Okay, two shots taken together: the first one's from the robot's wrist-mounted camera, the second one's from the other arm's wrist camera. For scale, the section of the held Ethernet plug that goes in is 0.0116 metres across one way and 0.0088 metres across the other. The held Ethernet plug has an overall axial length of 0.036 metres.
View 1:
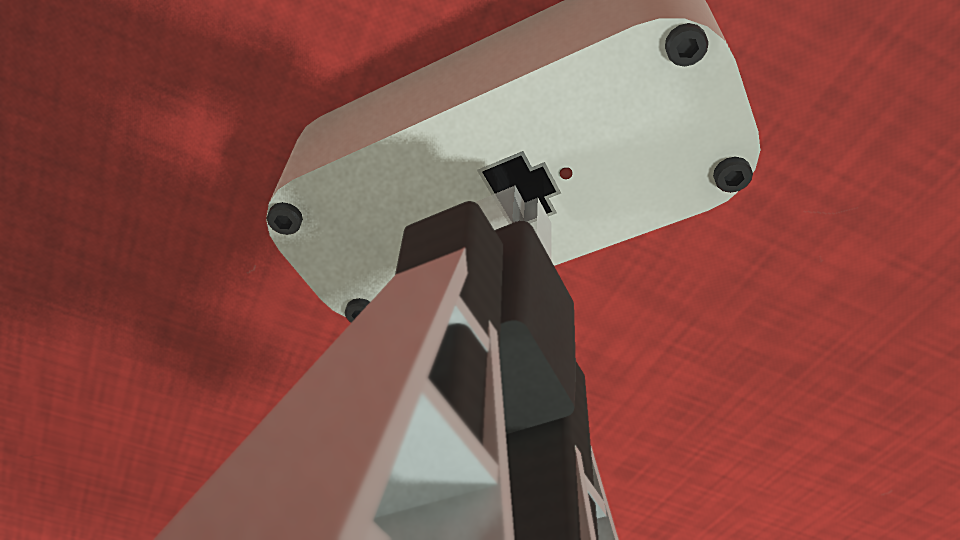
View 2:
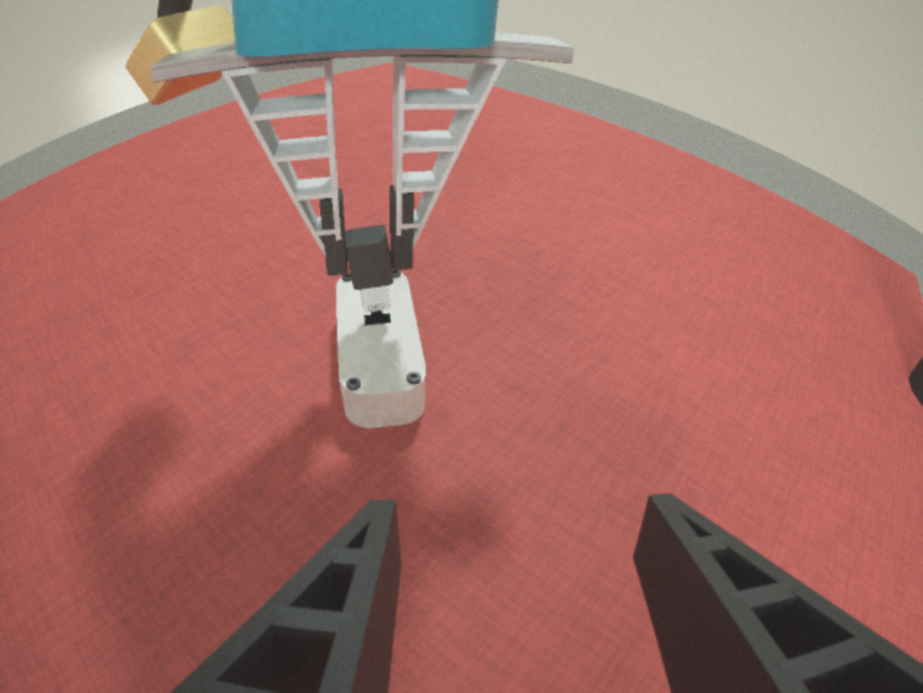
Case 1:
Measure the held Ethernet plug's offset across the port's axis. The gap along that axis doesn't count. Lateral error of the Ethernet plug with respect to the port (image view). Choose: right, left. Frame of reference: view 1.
Left
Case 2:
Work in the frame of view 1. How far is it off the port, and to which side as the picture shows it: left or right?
1 mm to the left
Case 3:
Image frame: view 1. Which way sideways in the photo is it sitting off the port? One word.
left
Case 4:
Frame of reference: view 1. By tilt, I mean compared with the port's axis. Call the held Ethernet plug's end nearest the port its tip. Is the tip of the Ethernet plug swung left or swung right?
It's swung right.
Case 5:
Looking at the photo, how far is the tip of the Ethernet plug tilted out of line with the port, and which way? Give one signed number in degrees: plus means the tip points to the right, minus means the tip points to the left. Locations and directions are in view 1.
2°
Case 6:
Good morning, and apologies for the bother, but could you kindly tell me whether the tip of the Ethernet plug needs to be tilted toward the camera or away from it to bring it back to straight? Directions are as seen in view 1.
Toward
